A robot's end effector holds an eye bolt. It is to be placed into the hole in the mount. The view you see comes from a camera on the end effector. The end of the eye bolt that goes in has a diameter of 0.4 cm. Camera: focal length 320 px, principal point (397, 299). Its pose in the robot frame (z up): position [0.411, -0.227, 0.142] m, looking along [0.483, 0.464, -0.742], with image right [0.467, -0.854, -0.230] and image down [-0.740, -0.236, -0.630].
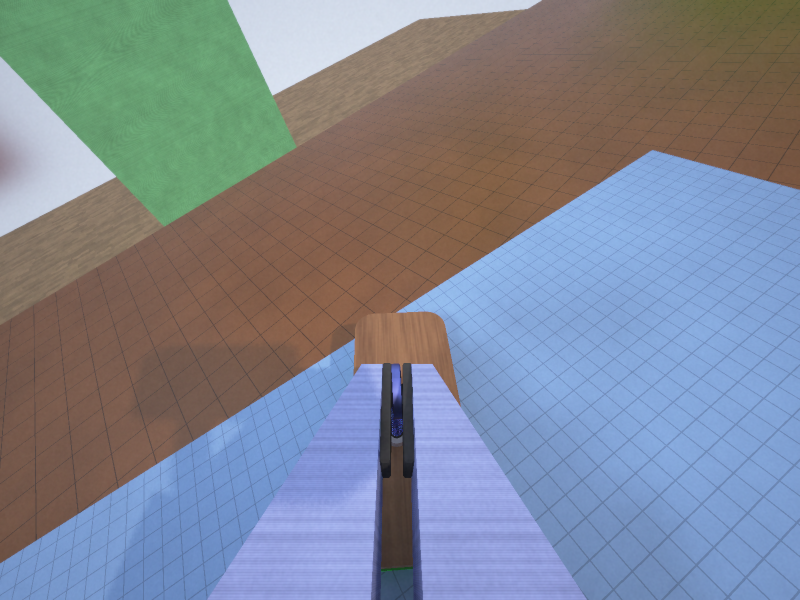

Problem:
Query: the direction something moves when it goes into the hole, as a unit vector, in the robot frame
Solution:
[-0.12, 0.19, -0.97]
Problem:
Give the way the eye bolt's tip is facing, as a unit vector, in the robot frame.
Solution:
[-0.12, 0.20, -0.97]
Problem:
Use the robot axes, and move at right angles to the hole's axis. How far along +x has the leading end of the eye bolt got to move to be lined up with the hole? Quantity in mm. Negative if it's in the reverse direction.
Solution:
0
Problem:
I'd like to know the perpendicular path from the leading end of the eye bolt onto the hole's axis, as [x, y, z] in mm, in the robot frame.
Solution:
[-0.1, 0.0, 0.0]
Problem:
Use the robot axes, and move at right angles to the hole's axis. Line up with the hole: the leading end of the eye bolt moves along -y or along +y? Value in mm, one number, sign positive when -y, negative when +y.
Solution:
0
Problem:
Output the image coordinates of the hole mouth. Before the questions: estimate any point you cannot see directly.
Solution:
(396, 431)
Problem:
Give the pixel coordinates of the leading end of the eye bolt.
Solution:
(396, 430)
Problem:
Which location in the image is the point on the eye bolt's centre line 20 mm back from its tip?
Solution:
(396, 407)
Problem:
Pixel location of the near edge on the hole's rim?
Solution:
(396, 438)
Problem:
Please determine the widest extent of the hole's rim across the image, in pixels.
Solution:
14
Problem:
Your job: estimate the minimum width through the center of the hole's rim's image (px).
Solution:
14
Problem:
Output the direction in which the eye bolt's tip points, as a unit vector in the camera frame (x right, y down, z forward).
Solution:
[0.00, 0.66, 0.76]
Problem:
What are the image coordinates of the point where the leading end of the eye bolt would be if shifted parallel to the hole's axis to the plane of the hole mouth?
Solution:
(396, 430)
